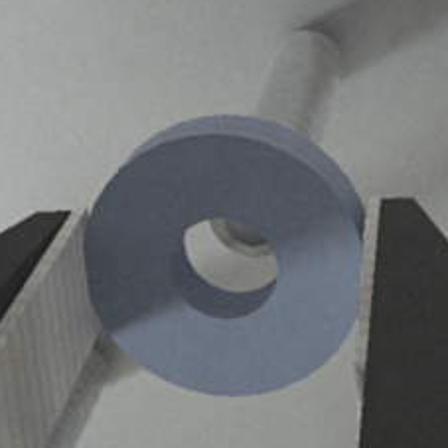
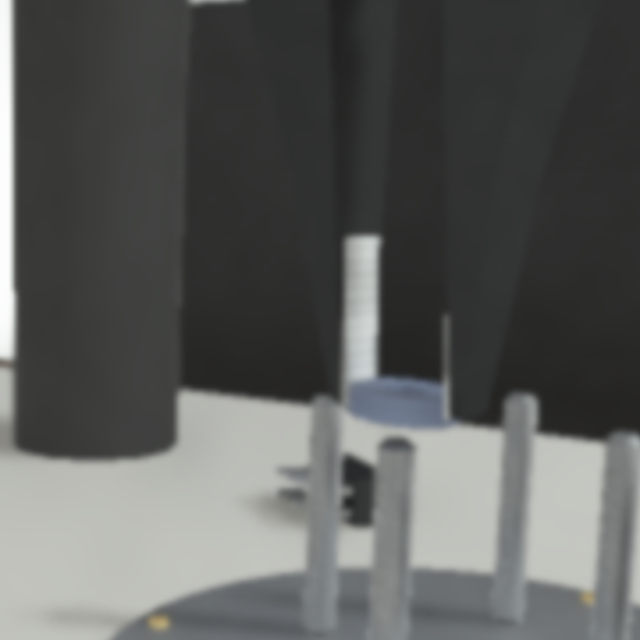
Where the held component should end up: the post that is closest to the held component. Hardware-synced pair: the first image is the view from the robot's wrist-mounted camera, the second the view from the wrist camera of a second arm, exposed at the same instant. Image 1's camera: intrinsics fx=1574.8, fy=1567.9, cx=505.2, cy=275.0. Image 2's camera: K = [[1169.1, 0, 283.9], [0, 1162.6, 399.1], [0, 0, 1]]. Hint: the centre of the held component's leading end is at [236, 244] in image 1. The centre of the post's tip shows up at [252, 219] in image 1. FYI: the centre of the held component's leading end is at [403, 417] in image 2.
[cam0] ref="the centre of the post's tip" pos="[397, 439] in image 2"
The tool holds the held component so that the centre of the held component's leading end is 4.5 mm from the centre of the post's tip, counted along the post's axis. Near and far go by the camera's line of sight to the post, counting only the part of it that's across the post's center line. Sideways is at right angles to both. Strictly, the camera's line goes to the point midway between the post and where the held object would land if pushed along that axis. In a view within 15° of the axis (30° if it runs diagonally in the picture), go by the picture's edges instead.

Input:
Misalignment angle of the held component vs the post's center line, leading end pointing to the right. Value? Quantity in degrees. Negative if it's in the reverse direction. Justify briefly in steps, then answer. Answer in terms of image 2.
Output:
Leading end at [403, 417]
10 mm back along its center line: [408, 368]
If it were straight, that would be at [406, 367]
The difference has a component of 2.7 px to the right
At about 5.09 px/mm, that's 2.7 / 5.09 = 0.5 mm
Its tail end leans asin(0.5 / 10) = 3° that way, so its leading end points to the left
So: -3

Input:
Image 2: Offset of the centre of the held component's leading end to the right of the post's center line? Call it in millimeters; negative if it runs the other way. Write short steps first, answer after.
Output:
Leading end at [403, 417], post at [397, 439]
Gap along the axis ≈ 4.5 mm
Pushed straight on, it lands at [402, 439]
Its miss has a component of 5.5 px to the right
Scale that way ≈ 5.03 px/mm
Offset = 5.5 / 5.03 = 1.1 mm
So: 1.1
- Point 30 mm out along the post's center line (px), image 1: [201, 361]
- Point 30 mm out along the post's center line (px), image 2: [404, 289]
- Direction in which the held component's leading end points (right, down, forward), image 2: [-0.08, 0.98, 0.19]
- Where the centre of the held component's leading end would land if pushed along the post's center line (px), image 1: [243, 226]
